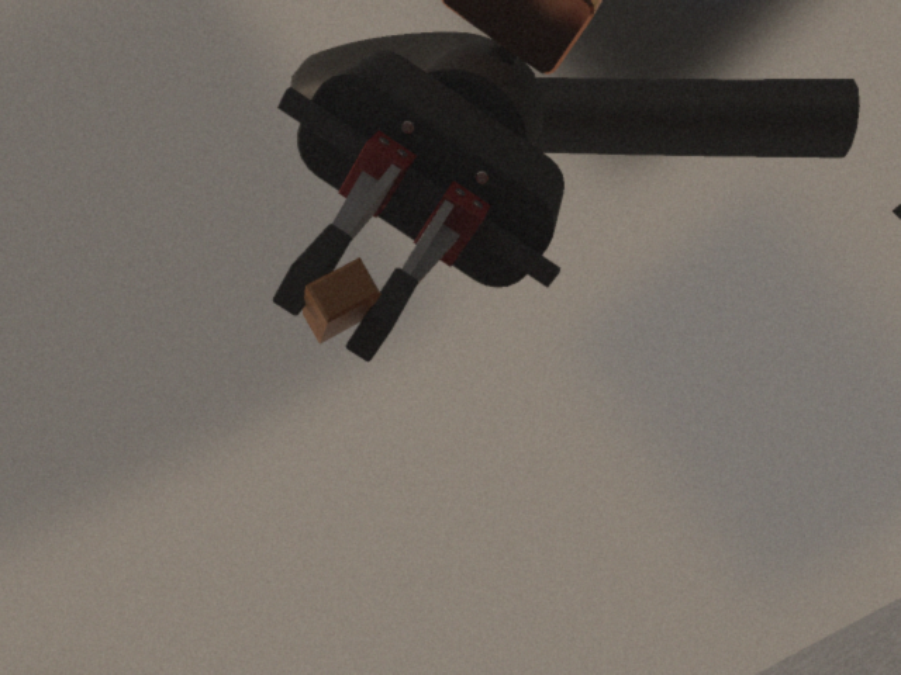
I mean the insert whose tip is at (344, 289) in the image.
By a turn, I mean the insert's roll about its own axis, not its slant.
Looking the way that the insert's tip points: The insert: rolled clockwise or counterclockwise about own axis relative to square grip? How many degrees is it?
27.9° counterclockwise
